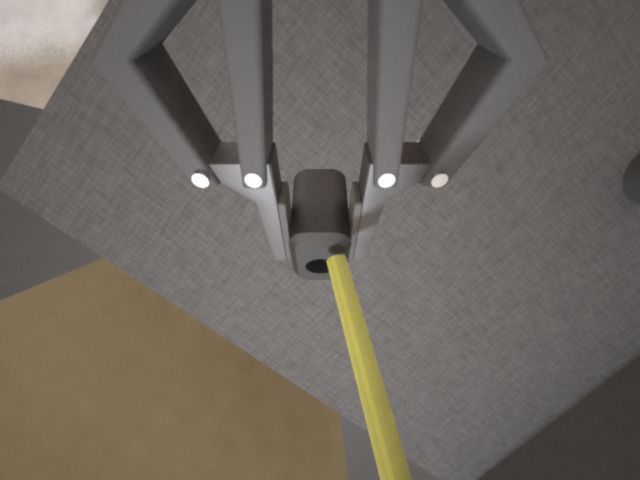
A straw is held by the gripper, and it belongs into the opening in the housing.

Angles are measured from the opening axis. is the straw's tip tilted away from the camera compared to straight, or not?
no
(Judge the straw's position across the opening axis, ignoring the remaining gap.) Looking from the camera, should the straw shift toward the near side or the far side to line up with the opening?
Far side
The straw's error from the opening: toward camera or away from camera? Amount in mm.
Toward camera, 12 mm.
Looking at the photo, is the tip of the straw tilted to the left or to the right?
To the left.
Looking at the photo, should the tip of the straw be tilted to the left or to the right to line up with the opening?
To the right.
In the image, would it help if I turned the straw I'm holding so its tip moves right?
Yes
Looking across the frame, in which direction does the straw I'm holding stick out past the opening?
To the right.
